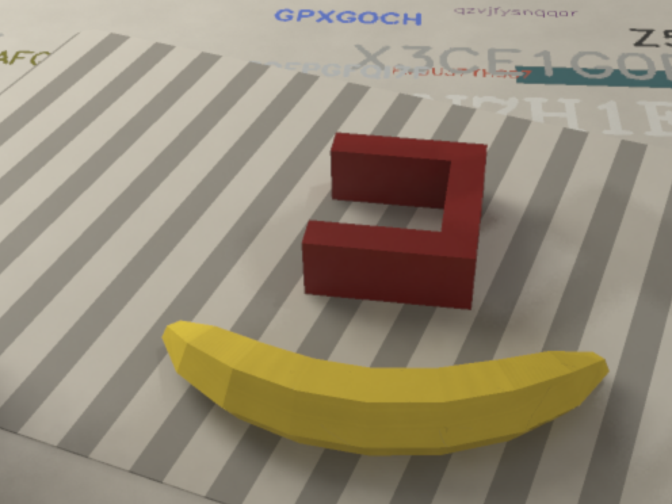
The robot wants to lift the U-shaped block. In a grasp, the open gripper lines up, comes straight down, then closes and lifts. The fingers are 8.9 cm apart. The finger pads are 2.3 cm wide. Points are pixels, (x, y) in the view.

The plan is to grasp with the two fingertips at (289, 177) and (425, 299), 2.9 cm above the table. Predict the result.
The fingers miss it, and close on air.
